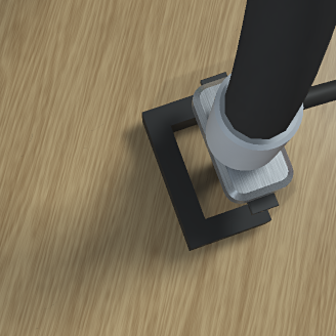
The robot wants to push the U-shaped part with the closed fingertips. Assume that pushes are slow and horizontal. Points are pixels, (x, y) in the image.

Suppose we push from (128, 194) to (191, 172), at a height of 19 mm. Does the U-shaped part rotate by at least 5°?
No.
